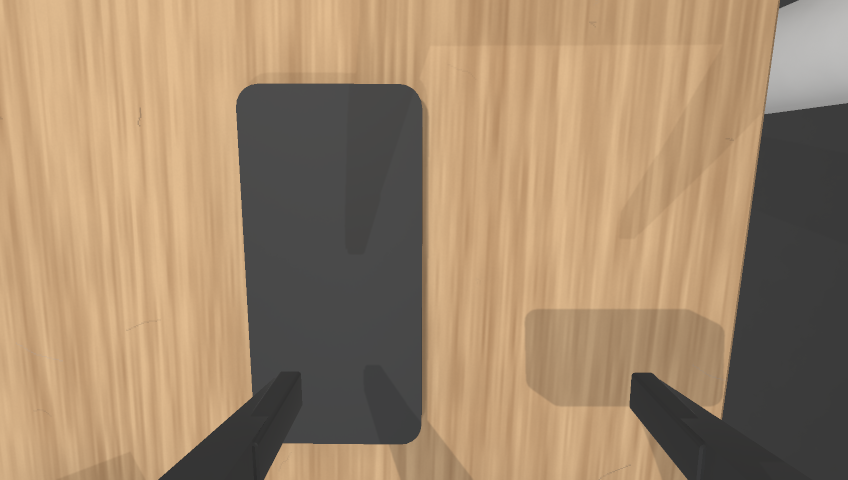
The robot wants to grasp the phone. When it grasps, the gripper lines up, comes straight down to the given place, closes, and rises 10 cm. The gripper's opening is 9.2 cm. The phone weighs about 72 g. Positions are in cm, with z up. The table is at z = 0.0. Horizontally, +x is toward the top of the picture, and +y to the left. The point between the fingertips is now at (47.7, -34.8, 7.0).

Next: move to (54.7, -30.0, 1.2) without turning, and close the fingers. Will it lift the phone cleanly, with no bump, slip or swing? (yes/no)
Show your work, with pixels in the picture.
Open fingertips: (207, 142) and (451, 141)
Their height above the table: 1.2 cm
Way in: clear.
Between the pads: nothing. They close 0.3 cm short of it.
Answer: no

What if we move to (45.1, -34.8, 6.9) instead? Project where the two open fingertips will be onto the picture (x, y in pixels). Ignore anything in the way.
(306, 468) and (622, 470)

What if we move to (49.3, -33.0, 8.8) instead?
(203, 358) and (586, 360)

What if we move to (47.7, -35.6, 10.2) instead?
(300, 456) and (724, 458)

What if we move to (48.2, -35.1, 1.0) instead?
(346, 306) and (577, 306)

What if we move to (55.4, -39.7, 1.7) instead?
(464, 121) and (720, 120)

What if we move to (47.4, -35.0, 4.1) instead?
(328, 357) and (598, 358)
